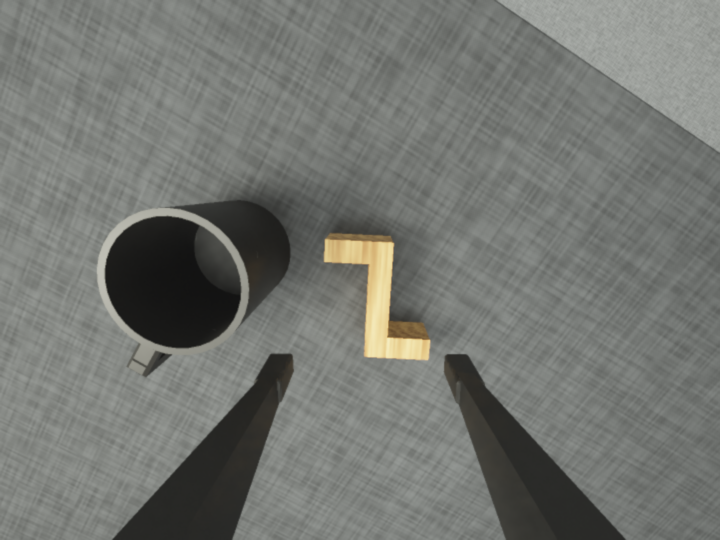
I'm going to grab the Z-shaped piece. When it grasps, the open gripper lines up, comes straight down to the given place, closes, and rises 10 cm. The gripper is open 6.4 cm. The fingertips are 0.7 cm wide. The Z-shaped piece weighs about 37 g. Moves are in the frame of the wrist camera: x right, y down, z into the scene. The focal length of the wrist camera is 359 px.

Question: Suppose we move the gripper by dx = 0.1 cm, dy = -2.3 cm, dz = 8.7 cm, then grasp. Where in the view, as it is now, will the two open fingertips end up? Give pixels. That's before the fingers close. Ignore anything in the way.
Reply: [318, 295] and [414, 295]

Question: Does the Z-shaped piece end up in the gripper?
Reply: Yes

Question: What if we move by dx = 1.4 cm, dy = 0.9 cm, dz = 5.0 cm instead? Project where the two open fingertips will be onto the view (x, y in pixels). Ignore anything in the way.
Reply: [334, 356] and [447, 356]

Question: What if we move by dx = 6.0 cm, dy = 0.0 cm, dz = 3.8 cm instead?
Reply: [419, 344] and [540, 345]

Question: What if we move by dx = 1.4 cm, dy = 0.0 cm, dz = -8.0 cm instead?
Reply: [291, 463] and [607, 467]

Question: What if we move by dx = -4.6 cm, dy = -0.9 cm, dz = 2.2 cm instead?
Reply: [208, 333] and [339, 334]
